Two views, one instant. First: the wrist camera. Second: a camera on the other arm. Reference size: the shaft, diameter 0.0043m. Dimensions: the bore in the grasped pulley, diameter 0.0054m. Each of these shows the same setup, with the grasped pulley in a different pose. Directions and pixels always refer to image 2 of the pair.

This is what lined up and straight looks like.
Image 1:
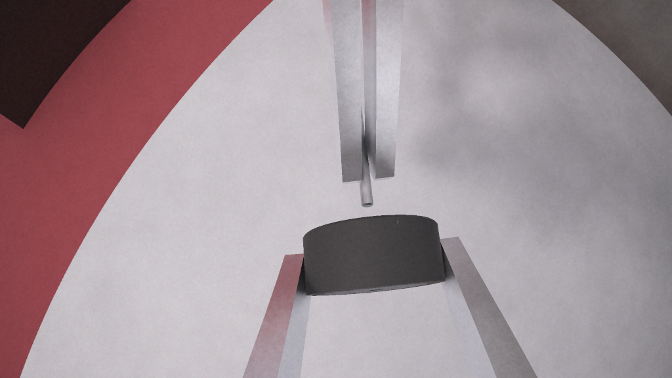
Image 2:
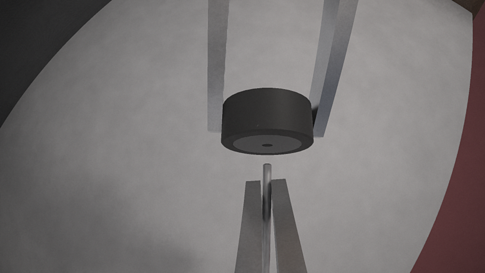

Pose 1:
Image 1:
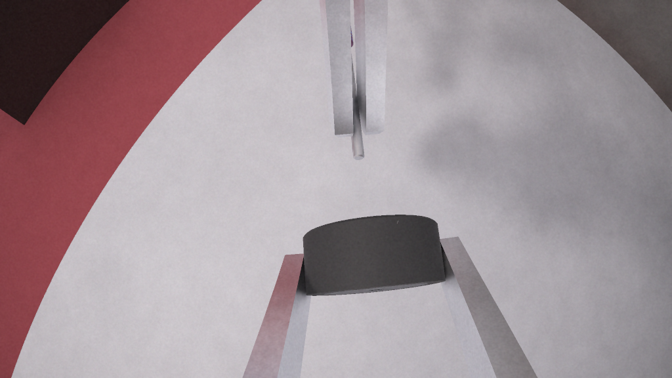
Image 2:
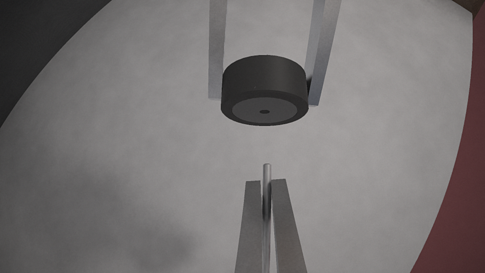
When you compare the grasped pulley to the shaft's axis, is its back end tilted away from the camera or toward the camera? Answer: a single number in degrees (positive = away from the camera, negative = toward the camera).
0.0
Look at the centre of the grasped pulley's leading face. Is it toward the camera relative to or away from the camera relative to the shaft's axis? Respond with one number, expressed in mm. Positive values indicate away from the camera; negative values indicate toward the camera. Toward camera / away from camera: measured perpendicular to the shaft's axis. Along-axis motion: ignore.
1
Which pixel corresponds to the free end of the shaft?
(267, 164)
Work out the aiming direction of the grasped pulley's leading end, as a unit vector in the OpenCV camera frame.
[-0.03, 0.95, -0.31]

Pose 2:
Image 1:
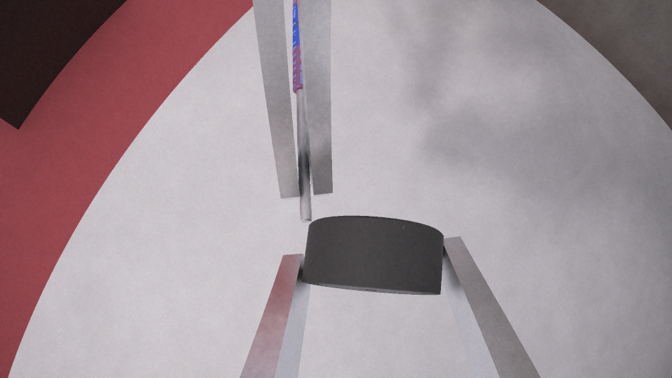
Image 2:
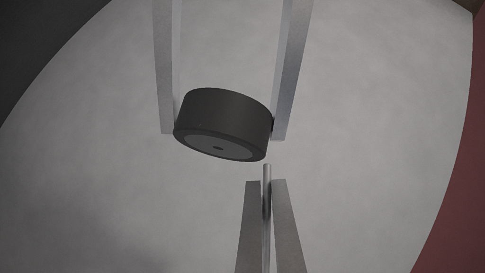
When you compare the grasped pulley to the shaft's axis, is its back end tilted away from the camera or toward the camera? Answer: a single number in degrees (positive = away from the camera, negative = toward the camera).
1.1
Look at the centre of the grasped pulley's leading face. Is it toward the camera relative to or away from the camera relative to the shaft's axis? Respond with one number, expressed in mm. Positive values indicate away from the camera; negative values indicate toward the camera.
-3
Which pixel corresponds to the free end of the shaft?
(267, 164)
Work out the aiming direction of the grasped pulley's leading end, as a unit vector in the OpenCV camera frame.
[-0.21, 0.92, -0.32]

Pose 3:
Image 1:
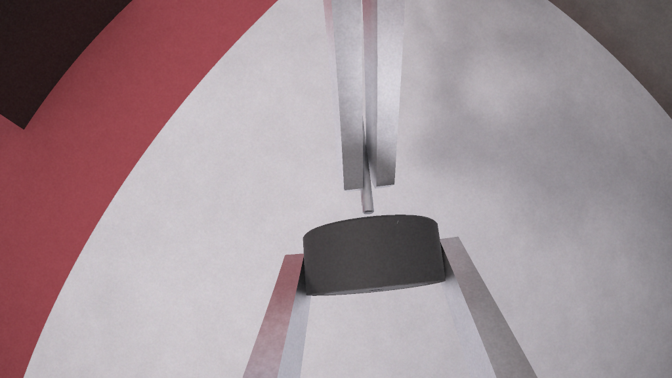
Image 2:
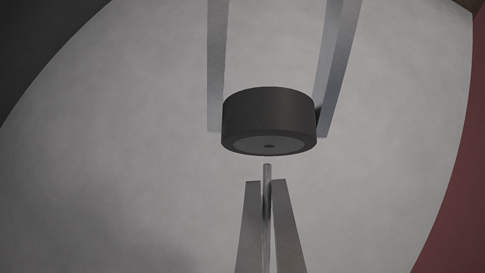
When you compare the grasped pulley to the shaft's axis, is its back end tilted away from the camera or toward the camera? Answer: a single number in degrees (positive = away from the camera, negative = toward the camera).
0.0
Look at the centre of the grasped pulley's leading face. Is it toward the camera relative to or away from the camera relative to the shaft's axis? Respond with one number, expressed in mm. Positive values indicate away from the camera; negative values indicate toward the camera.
-4
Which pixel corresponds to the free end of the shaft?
(267, 164)
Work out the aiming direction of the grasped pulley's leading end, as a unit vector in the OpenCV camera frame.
[-0.03, 0.95, -0.31]
